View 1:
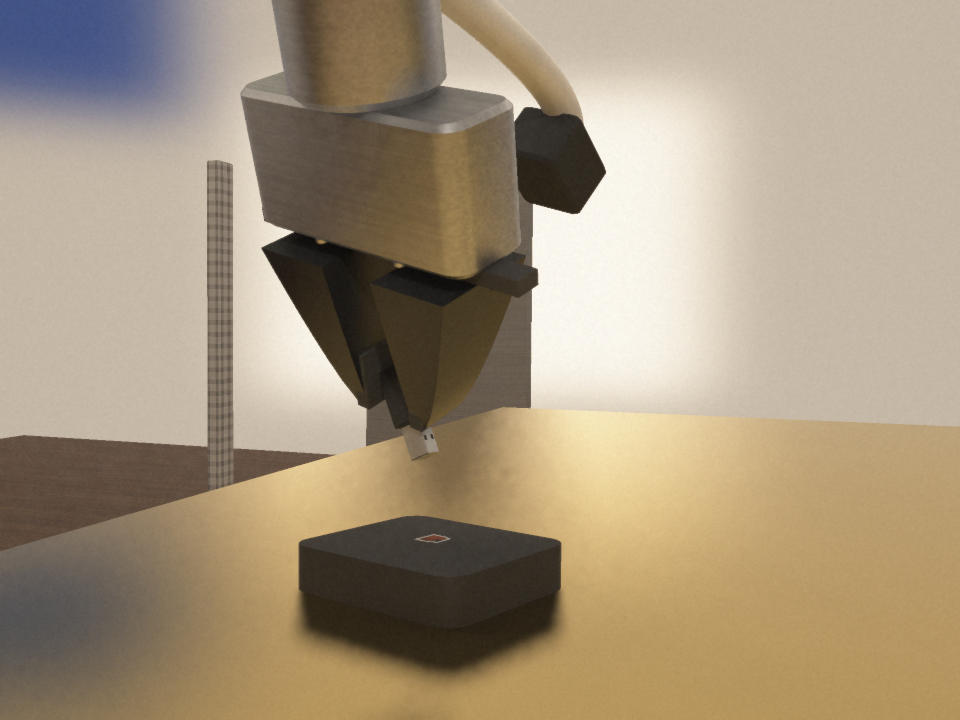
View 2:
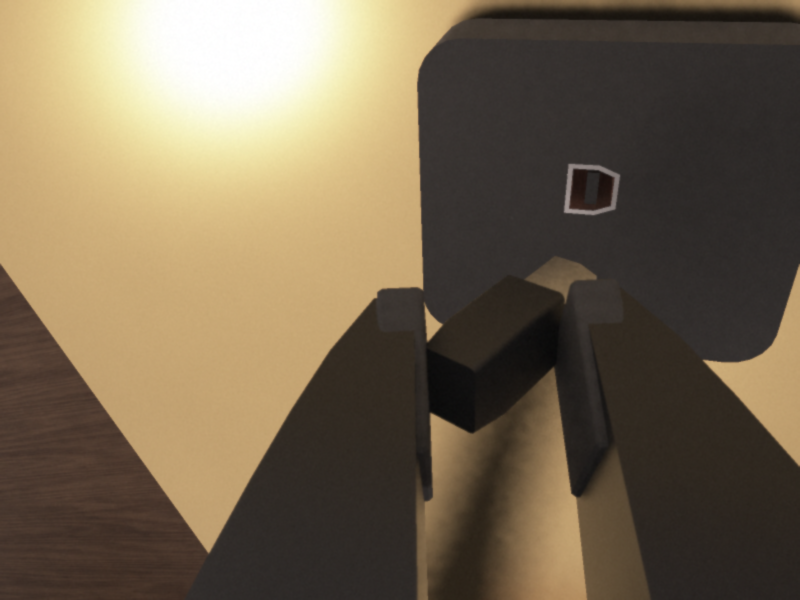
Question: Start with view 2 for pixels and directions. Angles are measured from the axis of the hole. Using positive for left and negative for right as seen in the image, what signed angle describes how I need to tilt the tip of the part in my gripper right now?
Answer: 25°
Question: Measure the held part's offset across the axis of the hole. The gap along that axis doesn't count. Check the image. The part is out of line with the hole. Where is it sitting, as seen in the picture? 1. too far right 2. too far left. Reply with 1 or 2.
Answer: 2
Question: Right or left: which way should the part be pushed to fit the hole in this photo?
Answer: It should be pushed to the right.
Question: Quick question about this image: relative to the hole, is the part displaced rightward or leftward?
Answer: It's displaced leftward.
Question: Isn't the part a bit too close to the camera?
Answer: No
